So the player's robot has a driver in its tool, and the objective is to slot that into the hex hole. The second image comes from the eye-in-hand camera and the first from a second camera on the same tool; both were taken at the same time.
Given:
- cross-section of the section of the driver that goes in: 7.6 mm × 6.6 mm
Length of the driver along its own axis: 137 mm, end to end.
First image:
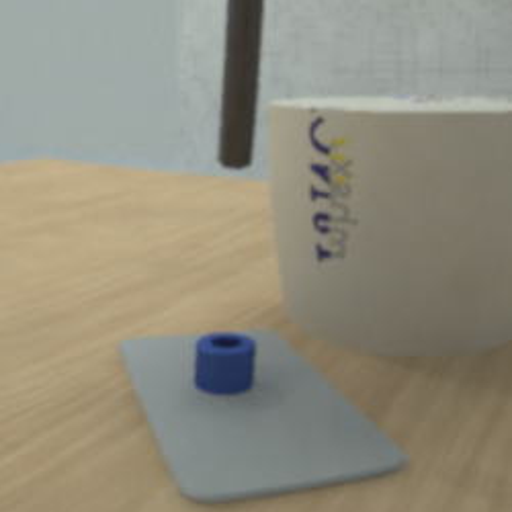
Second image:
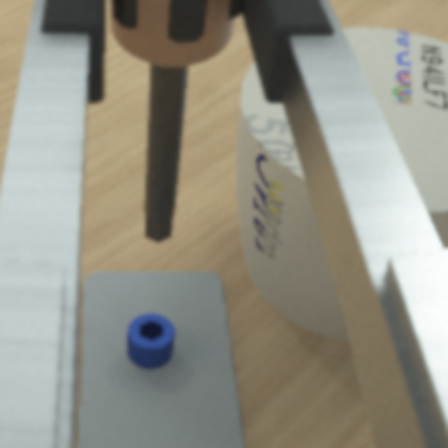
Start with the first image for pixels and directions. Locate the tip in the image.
[234, 164]
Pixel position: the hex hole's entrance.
[226, 342]
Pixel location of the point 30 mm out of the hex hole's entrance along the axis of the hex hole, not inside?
[232, 212]
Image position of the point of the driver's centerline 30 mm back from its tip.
[244, 25]
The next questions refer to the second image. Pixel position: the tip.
[158, 231]
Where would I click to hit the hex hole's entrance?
[151, 330]
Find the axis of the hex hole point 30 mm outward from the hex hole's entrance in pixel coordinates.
[156, 259]
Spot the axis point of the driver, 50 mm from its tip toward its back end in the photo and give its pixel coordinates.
[167, 102]
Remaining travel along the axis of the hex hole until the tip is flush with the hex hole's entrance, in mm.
40.4 mm
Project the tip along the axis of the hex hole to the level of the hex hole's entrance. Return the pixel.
[151, 330]
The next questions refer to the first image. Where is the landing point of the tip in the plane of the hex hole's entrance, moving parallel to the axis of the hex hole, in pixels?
[226, 342]
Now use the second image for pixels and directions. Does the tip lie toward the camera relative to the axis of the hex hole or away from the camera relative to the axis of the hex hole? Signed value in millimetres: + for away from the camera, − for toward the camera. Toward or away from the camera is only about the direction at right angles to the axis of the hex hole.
0.0
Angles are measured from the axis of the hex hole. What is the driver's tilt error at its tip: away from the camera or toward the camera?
The tip is off by 13° away from the camera.
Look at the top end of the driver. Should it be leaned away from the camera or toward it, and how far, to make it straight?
Away from the camera, 13 degrees
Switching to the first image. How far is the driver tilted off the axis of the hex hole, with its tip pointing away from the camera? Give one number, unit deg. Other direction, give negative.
13
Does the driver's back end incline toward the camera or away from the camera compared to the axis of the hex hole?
Toward
